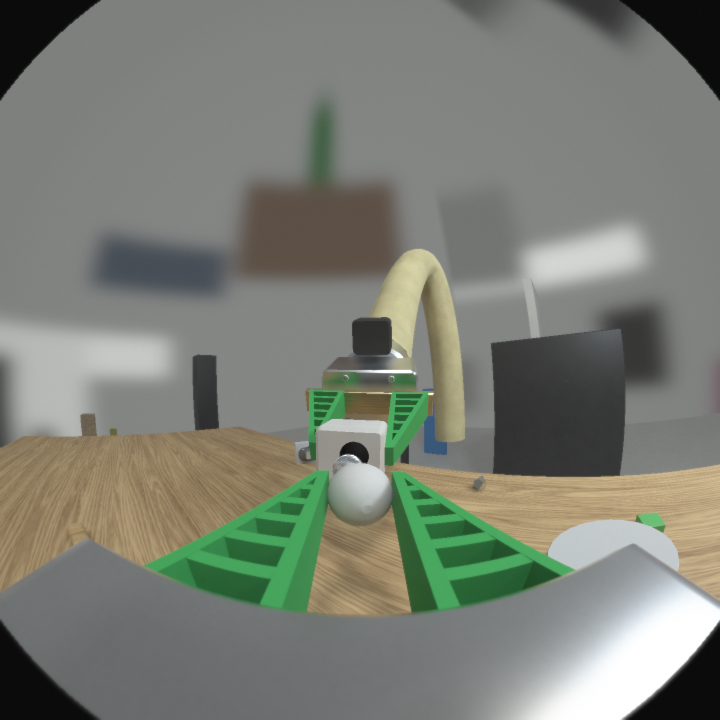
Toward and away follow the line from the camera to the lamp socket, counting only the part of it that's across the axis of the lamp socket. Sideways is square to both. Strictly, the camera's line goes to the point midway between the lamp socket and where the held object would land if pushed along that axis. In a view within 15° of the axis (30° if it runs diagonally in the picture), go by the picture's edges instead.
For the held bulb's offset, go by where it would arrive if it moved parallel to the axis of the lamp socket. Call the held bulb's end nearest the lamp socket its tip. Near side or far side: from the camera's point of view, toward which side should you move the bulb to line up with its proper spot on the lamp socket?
Near side
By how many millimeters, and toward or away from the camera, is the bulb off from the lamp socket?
2 mm away from the camera.
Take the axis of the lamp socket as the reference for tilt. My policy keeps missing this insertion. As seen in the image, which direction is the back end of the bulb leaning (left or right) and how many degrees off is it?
Right, 17.6 degrees
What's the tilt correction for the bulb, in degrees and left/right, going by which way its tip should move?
17.6° right
